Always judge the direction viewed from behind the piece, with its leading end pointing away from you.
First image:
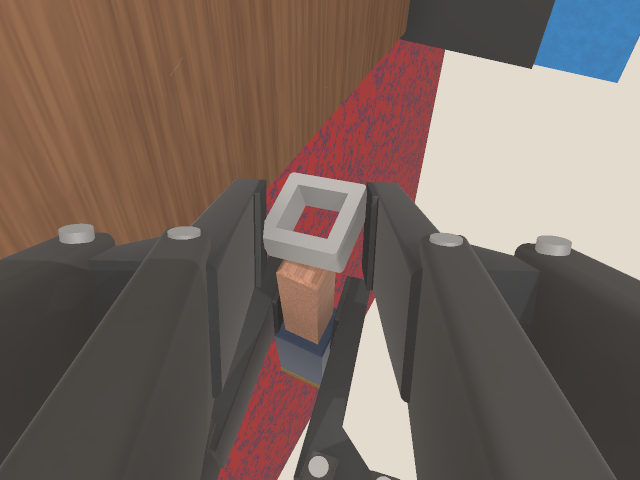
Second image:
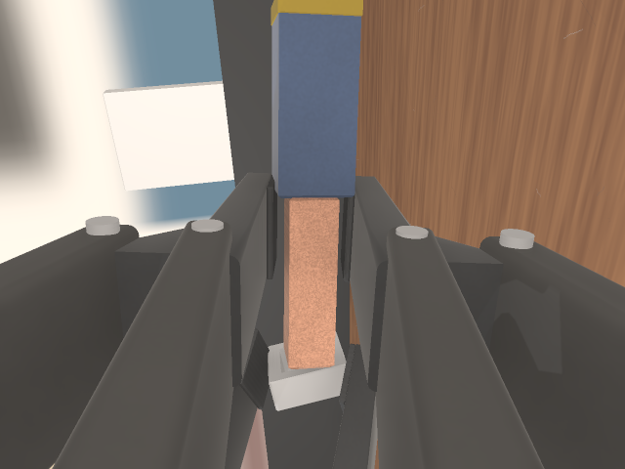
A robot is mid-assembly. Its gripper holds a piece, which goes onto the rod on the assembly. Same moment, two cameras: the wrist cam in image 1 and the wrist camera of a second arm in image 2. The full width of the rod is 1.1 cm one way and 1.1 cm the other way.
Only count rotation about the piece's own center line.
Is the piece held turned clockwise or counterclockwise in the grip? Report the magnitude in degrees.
clockwise, 22 degrees
